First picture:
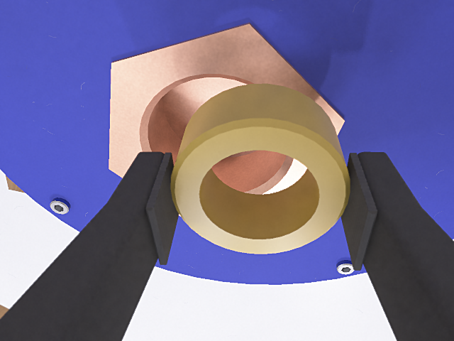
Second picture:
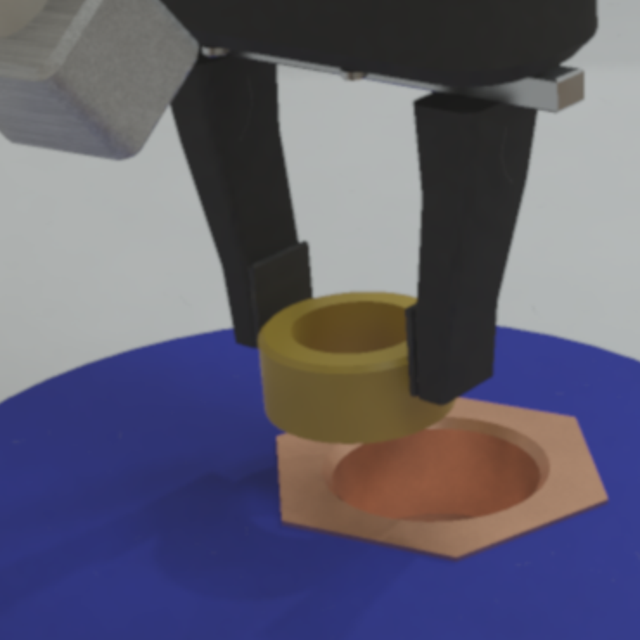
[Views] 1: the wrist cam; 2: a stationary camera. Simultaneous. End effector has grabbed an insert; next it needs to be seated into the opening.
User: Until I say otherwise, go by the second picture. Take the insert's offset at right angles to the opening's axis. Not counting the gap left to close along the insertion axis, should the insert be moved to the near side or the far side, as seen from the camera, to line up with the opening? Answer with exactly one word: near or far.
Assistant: near
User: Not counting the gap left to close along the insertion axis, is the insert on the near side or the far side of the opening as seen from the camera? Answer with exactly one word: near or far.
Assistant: far
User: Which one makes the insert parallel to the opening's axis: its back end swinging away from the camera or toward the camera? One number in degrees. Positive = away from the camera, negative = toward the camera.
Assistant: 1
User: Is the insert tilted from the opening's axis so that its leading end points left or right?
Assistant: right
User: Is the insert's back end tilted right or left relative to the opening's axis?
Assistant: left
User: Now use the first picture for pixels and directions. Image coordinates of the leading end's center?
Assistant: (258, 155)
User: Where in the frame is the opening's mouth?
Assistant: (216, 147)
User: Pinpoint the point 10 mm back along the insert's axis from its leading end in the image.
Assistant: (258, 180)
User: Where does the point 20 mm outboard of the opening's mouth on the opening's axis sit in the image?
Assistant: (208, 192)
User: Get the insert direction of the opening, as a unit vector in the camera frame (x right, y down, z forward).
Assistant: [0.08, -0.64, 0.77]
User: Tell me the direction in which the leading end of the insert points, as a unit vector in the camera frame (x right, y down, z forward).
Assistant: [0.07, -0.62, 0.78]
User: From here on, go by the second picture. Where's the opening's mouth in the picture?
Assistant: (435, 466)
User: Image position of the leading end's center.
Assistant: (360, 400)
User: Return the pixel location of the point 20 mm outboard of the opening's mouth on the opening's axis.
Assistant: (433, 378)
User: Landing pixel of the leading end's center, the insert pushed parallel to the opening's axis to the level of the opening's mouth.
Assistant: (363, 464)
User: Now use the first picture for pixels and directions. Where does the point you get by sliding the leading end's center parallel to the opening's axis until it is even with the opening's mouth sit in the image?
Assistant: (259, 124)
